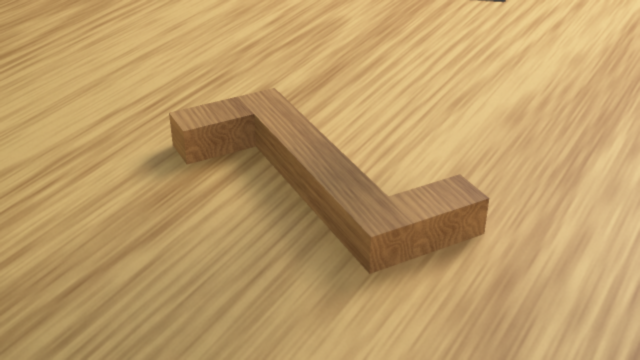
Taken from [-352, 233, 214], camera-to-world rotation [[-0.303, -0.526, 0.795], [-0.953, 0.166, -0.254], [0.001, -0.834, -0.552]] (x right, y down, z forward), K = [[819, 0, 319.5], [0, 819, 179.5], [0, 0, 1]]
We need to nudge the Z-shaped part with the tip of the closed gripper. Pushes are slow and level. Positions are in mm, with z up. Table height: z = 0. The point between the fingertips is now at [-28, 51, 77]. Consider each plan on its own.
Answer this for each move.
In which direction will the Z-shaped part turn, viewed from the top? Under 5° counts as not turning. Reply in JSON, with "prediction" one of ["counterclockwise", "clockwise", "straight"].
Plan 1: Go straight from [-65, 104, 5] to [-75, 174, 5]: {"prediction": "clockwise"}
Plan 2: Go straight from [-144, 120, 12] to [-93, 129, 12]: {"prediction": "straight"}
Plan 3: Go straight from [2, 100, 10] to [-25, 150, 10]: {"prediction": "counterclockwise"}
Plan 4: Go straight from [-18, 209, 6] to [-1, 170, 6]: {"prediction": "clockwise"}
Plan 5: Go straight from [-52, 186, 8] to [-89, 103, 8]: {"prediction": "counterclockwise"}
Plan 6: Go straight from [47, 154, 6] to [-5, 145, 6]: {"prediction": "straight"}
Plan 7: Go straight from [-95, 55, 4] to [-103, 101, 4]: {"prediction": "clockwise"}
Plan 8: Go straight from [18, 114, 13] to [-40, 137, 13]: {"prediction": "counterclockwise"}
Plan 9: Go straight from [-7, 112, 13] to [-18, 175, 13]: {"prediction": "counterclockwise"}
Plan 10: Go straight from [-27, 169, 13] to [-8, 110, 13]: {"prediction": "clockwise"}
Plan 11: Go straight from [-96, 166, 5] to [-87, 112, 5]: {"prediction": "counterclockwise"}
